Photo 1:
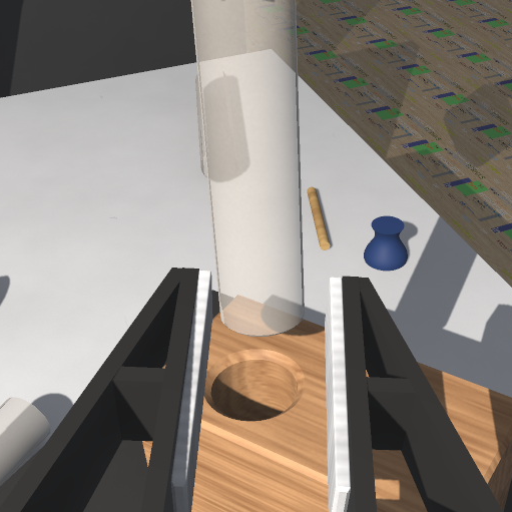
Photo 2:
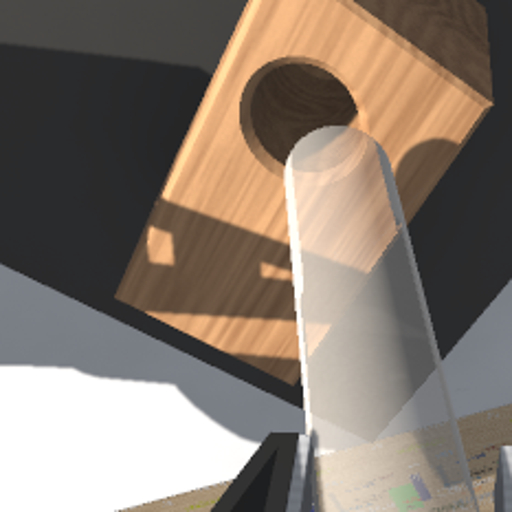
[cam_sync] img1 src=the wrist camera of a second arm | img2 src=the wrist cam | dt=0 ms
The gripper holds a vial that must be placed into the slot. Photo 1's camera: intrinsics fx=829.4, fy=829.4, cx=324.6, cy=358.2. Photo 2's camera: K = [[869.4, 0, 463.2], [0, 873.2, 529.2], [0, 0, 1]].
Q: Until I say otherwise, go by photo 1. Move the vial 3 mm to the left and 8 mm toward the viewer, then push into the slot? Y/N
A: No. Swing the vial's rear end 9° toward the viewer, pivoting on its tip. Then make that move, and guide it straight in.
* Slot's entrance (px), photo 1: (254, 383)
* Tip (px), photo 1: (262, 316)
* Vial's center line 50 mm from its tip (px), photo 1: (250, 119)
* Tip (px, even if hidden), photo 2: (338, 177)
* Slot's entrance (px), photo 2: (304, 124)
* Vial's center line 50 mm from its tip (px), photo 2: (365, 329)
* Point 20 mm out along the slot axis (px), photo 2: (293, 172)
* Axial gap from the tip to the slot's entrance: 16 mm
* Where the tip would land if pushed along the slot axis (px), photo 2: (345, 140)
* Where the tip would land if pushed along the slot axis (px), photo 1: (265, 361)
